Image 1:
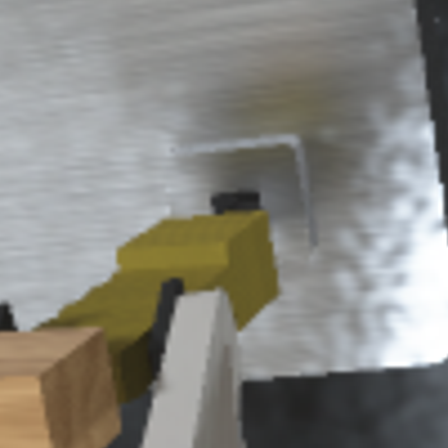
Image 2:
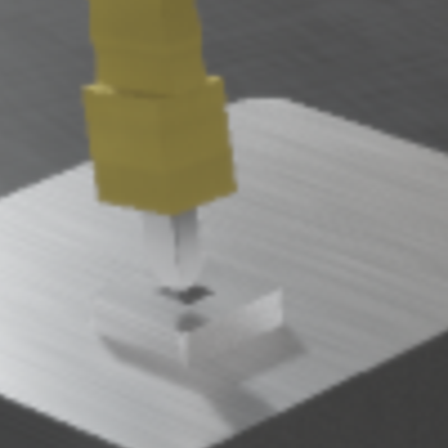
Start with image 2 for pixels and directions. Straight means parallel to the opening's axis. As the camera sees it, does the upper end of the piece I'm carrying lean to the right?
No
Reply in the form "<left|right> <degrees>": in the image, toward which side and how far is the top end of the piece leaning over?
left 2
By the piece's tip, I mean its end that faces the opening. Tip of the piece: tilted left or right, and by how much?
Right by 2°
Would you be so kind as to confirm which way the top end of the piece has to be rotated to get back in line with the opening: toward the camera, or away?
Toward
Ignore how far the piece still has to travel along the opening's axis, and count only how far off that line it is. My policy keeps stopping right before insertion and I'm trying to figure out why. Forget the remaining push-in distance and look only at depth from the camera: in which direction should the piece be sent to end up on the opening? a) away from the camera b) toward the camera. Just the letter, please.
a
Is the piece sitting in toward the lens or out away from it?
in
